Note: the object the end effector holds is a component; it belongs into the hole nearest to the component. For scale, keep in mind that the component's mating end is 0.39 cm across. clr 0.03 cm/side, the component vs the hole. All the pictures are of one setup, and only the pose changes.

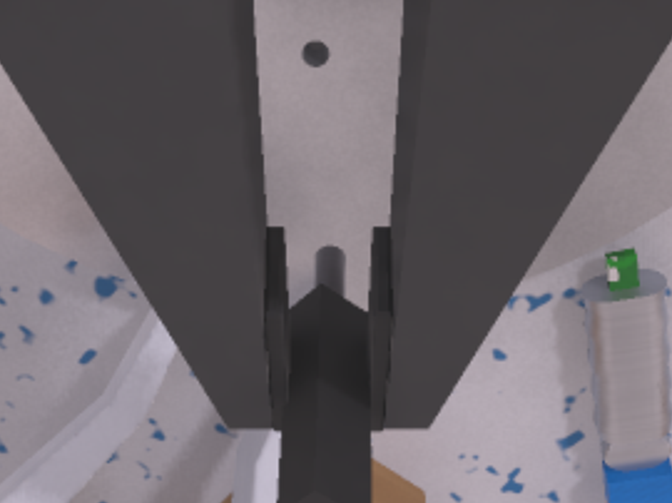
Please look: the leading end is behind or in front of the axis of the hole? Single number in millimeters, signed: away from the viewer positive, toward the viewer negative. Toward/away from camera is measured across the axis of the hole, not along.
2.2
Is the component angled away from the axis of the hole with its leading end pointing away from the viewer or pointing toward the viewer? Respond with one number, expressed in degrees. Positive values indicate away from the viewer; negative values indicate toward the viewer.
-13
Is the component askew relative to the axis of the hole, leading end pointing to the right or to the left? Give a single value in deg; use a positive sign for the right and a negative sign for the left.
1
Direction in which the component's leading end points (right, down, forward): [0.02, -0.75, 0.66]

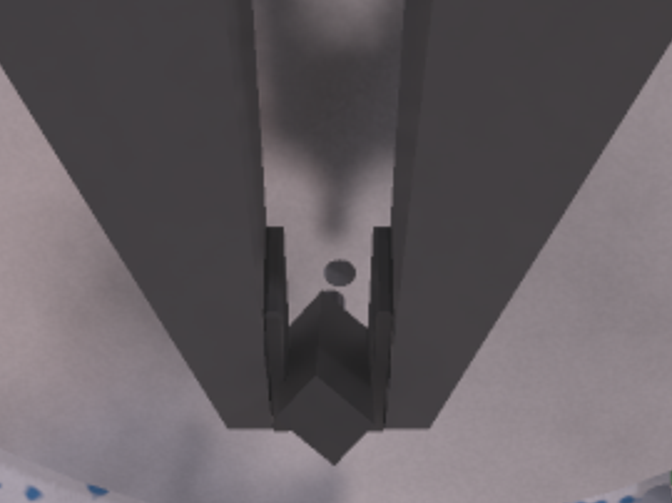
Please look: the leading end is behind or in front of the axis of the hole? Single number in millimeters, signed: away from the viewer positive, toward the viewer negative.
-1.2
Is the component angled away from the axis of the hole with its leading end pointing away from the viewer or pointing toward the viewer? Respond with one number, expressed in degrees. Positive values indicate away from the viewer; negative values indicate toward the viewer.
19
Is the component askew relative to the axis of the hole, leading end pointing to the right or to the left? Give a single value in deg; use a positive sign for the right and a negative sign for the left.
0
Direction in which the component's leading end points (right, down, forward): [0.02, -0.35, 0.94]

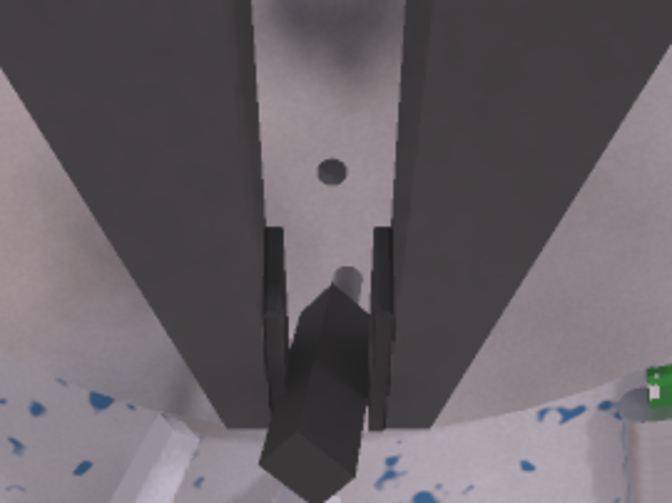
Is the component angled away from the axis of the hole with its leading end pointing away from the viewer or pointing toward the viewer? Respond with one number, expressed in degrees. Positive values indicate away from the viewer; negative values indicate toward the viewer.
4
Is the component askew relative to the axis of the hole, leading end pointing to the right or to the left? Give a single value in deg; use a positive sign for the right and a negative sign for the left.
7
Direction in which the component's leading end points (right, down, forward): [0.12, -0.56, 0.82]

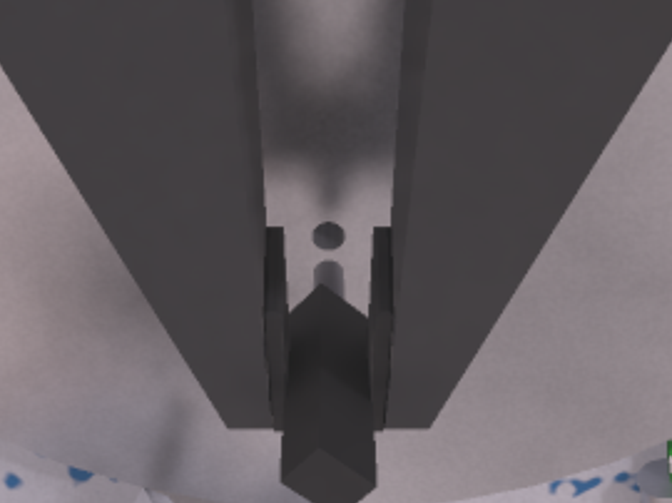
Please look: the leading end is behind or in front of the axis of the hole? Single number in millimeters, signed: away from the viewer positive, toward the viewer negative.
0.0
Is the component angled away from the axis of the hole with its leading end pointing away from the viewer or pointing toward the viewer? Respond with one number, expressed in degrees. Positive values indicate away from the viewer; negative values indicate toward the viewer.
0
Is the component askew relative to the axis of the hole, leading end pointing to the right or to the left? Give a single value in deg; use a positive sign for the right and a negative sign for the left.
0
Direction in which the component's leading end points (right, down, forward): [0.00, -0.61, 0.79]

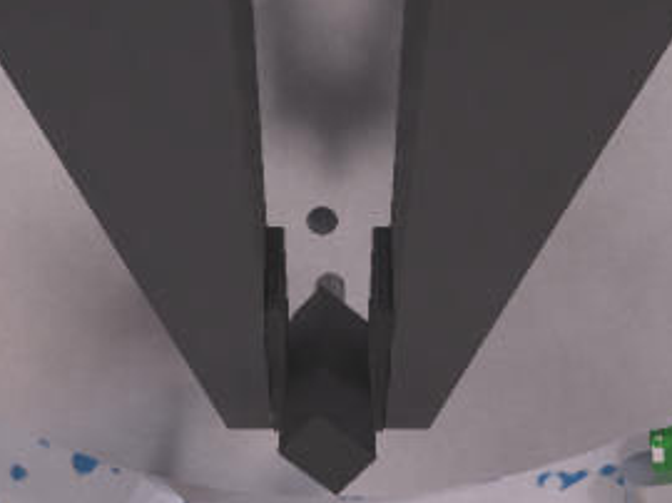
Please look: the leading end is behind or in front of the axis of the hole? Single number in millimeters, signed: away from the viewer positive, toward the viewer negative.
0.2
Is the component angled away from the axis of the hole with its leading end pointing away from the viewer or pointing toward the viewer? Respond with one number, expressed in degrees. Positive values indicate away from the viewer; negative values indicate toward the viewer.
4
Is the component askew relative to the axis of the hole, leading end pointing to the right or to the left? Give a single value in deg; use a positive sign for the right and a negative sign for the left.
0
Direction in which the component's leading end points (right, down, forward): [0.01, -0.50, 0.87]

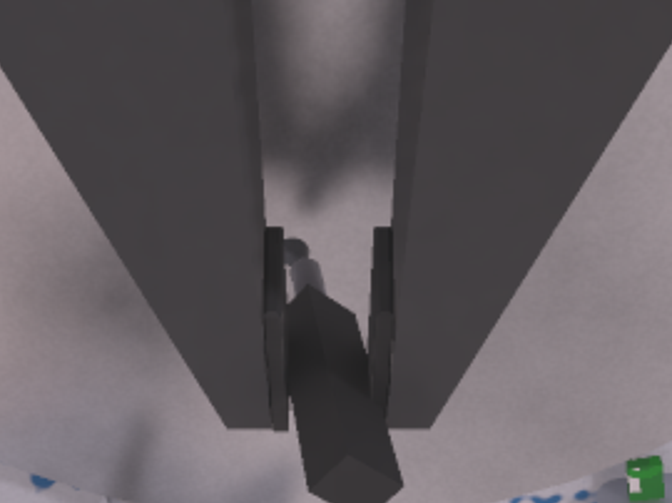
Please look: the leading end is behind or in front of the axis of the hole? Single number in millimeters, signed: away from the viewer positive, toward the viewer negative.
-2.7
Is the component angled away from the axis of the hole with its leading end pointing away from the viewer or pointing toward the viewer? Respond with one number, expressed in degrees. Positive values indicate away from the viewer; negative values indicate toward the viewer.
-2
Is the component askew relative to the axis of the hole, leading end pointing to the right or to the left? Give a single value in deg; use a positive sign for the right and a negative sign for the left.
-8
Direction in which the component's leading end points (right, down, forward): [-0.15, -0.63, 0.76]

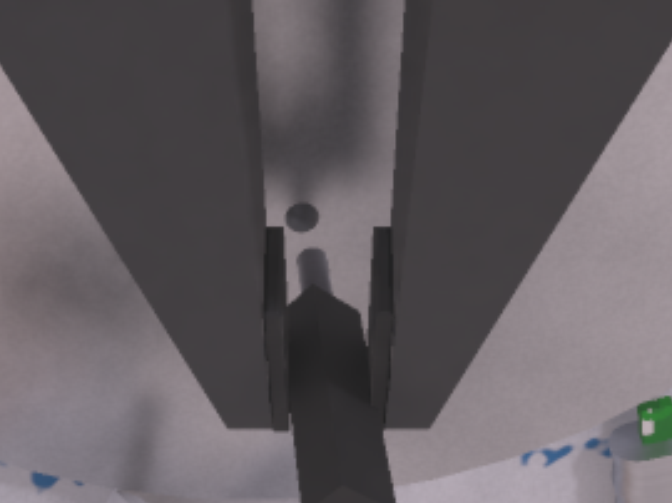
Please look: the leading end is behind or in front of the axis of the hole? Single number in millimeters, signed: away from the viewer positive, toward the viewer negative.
1.3
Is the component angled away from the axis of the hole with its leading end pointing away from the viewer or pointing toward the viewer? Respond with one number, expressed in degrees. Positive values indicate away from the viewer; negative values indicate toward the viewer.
-9
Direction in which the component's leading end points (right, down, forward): [-0.11, -0.73, 0.68]

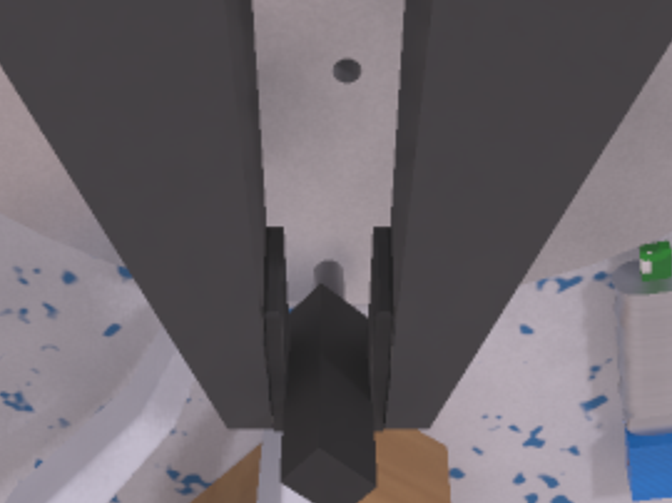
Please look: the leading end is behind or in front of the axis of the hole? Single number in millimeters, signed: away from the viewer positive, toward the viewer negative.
-2.0
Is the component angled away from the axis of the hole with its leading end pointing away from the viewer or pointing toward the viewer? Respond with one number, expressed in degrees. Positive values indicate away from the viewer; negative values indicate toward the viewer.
10
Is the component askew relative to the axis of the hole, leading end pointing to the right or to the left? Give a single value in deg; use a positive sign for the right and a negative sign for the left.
0
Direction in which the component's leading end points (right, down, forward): [0.00, -0.61, 0.79]
